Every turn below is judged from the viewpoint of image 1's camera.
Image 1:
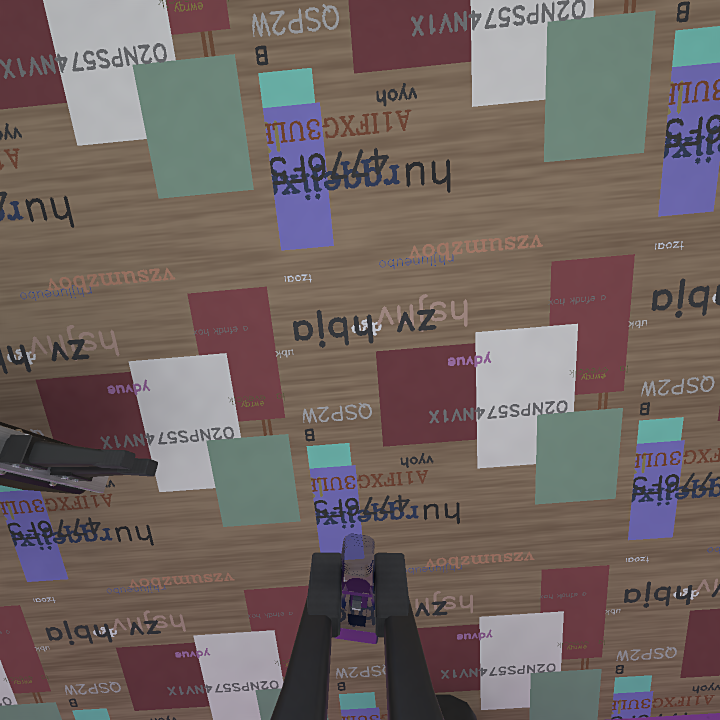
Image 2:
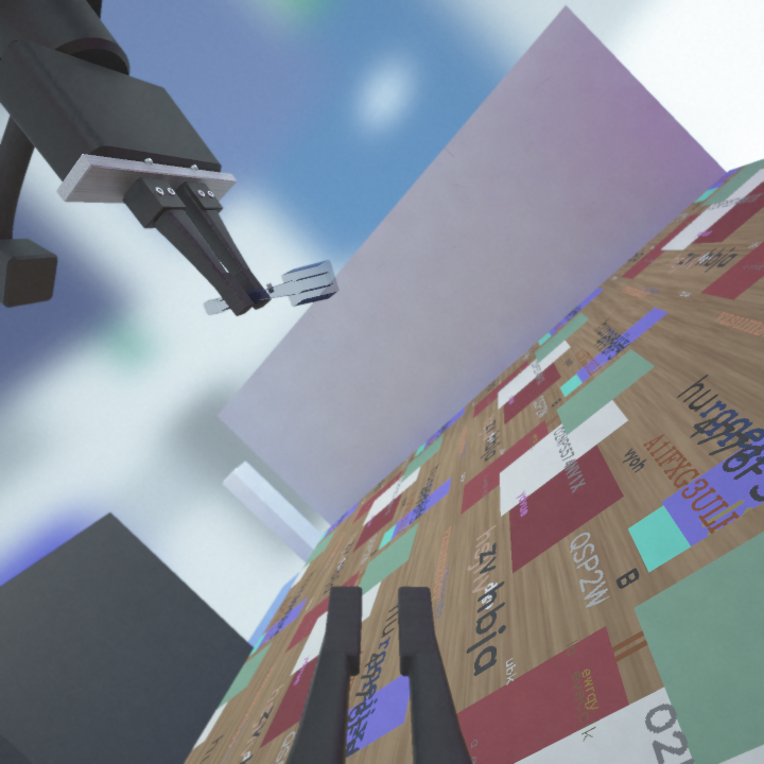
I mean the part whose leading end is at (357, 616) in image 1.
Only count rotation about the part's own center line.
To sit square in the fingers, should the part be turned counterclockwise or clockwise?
Counterclockwise

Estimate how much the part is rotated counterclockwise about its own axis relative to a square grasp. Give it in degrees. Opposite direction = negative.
-6.8
